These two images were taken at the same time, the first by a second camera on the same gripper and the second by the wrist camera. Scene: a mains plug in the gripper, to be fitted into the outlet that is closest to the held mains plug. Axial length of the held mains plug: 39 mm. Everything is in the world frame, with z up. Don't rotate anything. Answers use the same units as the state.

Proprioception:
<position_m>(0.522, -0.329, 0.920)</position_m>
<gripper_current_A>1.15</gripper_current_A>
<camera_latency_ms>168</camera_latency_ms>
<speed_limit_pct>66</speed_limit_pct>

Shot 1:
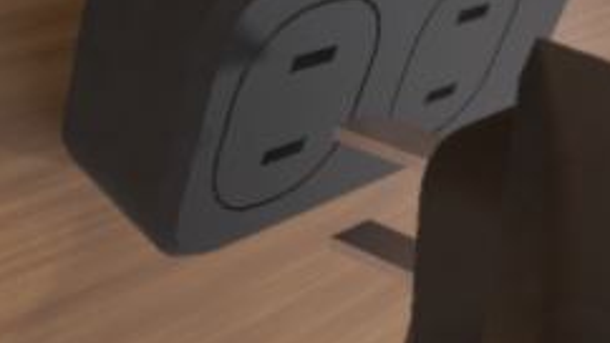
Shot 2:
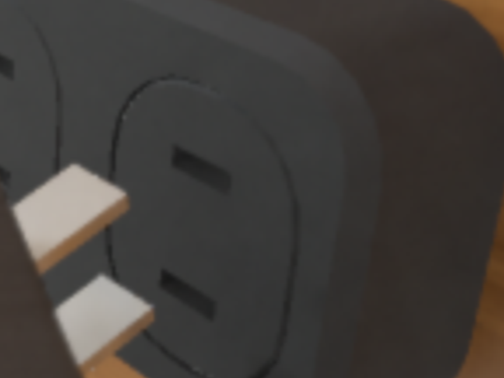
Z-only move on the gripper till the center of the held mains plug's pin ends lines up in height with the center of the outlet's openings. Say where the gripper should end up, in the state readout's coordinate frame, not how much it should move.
(0.522, -0.329, 0.910)
